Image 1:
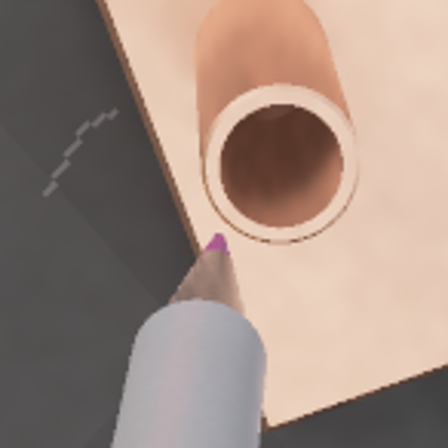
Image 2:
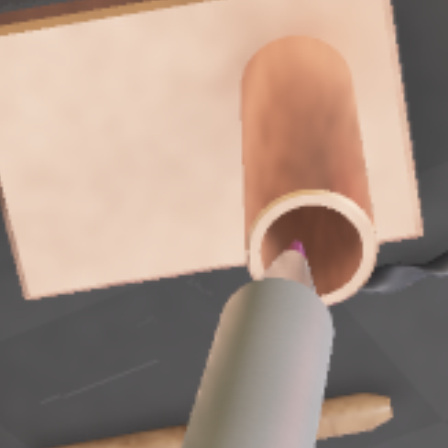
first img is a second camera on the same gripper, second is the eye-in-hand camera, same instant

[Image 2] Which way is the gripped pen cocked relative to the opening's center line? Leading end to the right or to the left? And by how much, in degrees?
6° right
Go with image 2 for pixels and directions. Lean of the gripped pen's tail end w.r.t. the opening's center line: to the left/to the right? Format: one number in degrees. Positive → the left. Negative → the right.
6
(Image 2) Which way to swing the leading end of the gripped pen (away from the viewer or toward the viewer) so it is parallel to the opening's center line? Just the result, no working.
Toward
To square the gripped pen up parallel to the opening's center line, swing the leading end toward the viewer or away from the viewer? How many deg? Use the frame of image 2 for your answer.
7° toward
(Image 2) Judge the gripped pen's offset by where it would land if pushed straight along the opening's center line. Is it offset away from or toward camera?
Toward
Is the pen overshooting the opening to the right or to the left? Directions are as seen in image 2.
left
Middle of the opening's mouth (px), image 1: (281, 166)
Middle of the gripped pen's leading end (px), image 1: (219, 238)
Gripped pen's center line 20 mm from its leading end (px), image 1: (201, 350)
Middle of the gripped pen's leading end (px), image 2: (296, 245)
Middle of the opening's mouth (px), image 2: (311, 251)
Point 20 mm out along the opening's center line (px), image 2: (320, 347)
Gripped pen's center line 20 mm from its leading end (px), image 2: (278, 323)
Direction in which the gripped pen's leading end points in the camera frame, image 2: [0.09, -0.42, 0.90]
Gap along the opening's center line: 10.6 mm
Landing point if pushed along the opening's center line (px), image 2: (292, 198)
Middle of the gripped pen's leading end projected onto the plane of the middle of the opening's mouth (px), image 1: (216, 202)
